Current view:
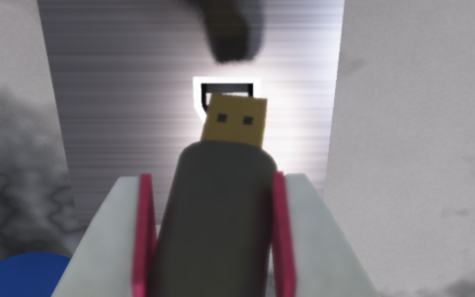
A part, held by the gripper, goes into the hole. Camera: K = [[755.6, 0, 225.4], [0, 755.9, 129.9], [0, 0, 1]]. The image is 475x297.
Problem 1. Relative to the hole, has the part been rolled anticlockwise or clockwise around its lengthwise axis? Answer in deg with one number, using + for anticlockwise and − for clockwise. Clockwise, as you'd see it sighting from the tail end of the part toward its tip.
-2
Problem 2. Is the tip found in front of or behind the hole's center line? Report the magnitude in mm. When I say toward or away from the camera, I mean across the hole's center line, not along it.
3.8 mm in front
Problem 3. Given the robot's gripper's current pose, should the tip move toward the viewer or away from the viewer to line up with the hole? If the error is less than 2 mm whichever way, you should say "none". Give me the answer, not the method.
away
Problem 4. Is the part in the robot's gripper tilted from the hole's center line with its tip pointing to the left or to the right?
right
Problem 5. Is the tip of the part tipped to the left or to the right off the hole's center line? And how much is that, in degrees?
7° right
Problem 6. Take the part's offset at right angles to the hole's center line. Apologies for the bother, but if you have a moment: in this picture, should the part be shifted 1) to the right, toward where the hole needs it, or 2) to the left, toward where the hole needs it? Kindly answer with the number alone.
2
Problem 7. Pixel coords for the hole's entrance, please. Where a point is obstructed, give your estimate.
[227, 102]
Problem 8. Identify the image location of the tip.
[238, 114]
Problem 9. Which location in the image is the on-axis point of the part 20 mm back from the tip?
[220, 214]
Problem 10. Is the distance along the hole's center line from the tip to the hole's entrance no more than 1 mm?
no
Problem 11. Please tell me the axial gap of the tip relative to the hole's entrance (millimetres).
8.1
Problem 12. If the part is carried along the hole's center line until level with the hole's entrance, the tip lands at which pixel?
[238, 81]
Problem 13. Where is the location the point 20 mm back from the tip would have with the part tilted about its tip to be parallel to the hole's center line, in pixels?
[240, 215]
